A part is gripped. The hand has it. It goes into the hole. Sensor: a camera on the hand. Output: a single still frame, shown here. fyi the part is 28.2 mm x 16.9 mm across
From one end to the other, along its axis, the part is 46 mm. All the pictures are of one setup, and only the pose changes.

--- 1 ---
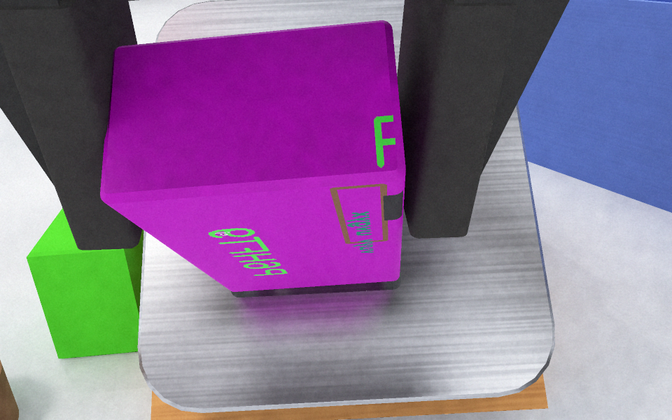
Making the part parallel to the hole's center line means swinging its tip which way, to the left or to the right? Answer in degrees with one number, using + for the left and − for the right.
4.8
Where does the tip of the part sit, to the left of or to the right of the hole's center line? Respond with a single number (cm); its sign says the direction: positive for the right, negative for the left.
-0.03
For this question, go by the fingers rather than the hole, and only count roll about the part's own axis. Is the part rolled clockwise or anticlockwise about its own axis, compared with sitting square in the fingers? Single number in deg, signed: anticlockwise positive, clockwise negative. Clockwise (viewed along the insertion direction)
0.0
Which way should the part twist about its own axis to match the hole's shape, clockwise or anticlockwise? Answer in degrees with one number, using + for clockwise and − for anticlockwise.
0.0
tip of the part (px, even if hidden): (311, 237)
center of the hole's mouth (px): (314, 243)
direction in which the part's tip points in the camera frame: [0.09, 0.31, 0.95]

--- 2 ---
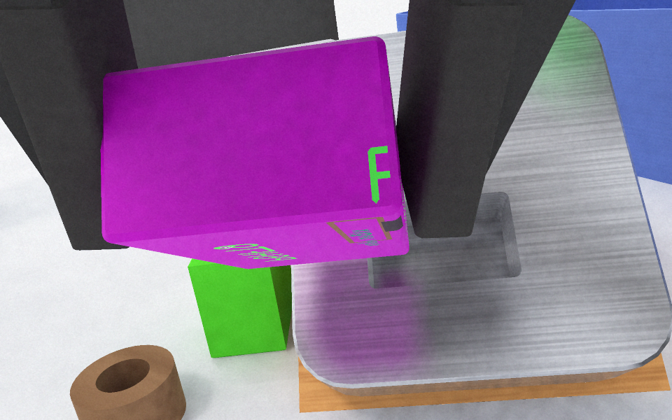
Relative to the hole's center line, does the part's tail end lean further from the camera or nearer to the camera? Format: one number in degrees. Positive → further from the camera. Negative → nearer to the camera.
-13.3
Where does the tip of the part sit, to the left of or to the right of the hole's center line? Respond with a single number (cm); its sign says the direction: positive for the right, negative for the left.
-2.01
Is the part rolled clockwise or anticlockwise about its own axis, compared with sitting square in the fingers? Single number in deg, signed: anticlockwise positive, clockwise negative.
2.2
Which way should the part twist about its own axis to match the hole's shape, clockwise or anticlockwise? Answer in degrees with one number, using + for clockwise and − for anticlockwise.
0.0
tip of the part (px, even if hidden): (321, 212)
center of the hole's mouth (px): (439, 239)
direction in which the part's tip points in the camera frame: [0.14, 0.15, 0.98]

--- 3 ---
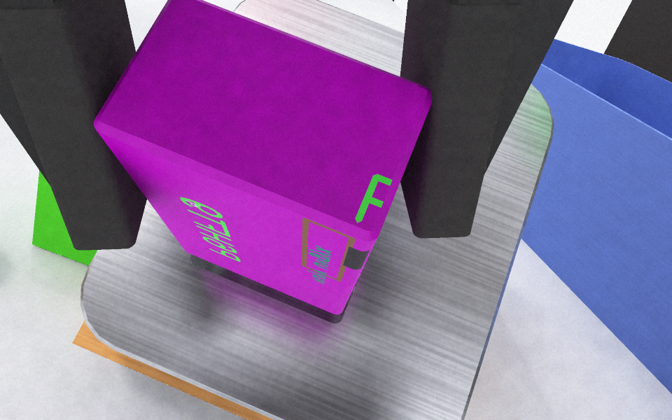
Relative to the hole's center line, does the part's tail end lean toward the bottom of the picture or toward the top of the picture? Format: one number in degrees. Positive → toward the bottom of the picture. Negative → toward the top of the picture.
0.1
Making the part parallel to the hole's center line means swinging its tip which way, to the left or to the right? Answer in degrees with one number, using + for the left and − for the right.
-0.2
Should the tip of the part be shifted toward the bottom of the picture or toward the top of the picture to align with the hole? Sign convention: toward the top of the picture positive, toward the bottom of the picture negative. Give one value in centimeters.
-0.01
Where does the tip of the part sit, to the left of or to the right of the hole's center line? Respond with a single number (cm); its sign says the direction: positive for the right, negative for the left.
-0.01
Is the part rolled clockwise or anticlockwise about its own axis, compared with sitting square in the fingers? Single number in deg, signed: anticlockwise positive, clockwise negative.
-25.1
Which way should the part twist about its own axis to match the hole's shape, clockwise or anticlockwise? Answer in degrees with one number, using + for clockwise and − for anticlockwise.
0.0
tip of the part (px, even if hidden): (281, 238)
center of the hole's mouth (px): (283, 248)
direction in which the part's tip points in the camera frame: [-0.06, 0.31, 0.95]

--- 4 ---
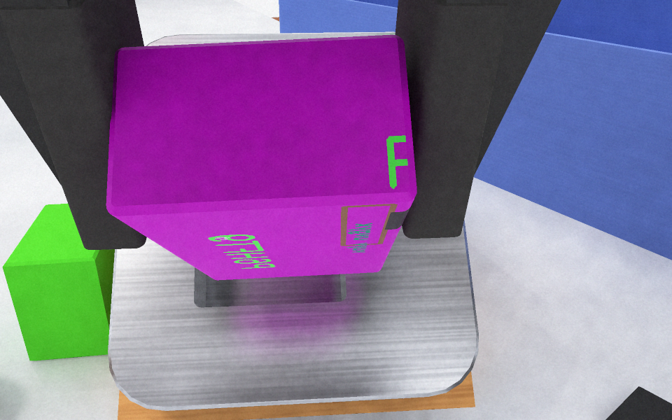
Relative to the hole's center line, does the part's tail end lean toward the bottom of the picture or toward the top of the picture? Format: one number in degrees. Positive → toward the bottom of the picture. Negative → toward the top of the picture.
4.3
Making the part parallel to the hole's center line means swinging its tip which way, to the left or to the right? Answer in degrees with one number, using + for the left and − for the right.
3.4
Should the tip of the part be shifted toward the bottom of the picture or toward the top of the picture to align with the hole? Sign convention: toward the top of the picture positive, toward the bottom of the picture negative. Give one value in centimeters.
-0.16
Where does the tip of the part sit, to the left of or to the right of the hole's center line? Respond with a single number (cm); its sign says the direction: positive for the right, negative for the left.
0.51
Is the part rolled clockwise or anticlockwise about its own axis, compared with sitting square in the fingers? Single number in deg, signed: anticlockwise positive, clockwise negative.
0.1
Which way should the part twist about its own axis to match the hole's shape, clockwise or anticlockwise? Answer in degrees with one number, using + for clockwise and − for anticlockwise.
0.0
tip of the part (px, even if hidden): (295, 227)
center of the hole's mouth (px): (270, 259)
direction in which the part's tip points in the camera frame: [0.01, 0.24, 0.97]

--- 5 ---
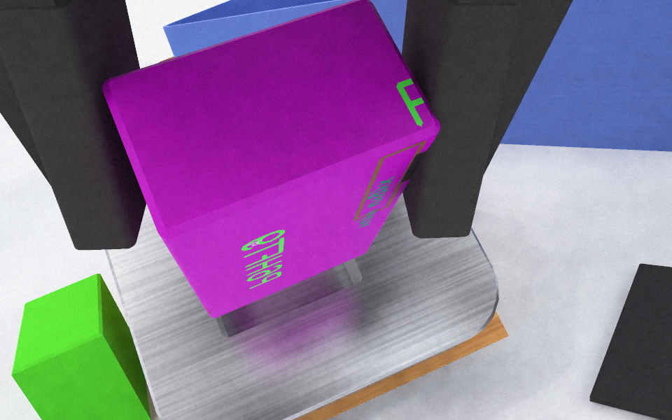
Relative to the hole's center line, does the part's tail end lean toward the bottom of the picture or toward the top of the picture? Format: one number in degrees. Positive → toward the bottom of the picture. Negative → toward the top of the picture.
1.2
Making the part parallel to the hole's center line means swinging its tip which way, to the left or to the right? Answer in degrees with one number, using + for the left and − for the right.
-3.8
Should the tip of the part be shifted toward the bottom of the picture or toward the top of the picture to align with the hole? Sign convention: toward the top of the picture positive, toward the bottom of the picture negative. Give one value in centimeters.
-0.02
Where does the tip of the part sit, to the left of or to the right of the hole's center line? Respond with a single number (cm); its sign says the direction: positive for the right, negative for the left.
-0.01
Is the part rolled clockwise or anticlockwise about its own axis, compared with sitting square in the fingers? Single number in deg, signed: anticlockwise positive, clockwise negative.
22.0
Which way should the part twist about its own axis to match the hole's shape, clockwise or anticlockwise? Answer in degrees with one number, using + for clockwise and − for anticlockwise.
1.6
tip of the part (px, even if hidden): (272, 240)
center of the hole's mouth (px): (278, 268)
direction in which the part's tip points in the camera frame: [-0.11, 0.32, 0.94]

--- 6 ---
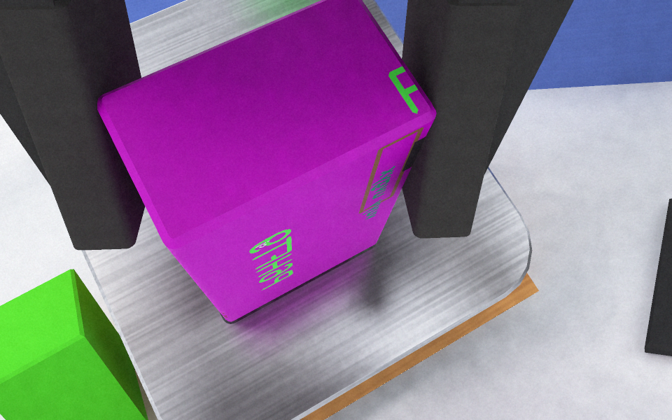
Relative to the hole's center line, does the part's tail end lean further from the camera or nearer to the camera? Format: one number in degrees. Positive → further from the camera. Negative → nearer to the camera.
0.1
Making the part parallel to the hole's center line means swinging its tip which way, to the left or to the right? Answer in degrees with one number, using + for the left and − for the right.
-0.4
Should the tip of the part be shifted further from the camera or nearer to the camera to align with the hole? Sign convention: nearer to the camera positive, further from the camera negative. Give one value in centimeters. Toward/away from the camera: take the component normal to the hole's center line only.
-0.03
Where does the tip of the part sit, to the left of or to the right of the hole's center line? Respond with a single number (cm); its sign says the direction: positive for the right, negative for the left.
0.01
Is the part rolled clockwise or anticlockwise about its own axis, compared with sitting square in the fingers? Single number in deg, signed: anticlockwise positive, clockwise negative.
26.6
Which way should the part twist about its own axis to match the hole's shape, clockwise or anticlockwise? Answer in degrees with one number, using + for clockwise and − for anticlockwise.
0.0
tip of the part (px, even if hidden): (281, 239)
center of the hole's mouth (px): (281, 239)
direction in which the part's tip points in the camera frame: [-0.06, 0.32, 0.95]

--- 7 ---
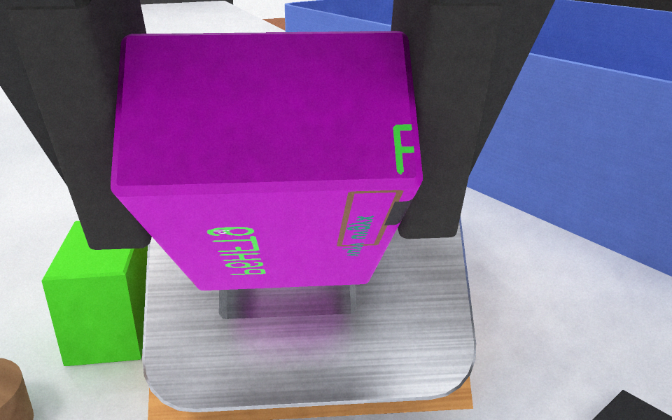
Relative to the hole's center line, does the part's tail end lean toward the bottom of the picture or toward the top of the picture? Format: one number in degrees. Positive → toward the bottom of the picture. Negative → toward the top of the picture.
0.0
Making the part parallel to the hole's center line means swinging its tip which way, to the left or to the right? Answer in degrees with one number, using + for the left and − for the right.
0.0
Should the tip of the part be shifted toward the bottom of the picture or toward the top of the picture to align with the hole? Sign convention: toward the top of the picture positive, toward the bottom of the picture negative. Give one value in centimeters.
0.00
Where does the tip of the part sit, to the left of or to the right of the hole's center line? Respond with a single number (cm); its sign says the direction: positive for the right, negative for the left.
0.00
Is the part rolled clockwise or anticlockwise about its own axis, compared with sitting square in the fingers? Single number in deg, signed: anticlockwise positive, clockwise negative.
0.0
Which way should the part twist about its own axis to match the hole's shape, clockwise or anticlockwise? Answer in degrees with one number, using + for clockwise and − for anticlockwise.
0.0
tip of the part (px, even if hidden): (283, 238)
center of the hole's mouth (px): (287, 275)
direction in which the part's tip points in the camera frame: [-0.05, 0.31, 0.95]
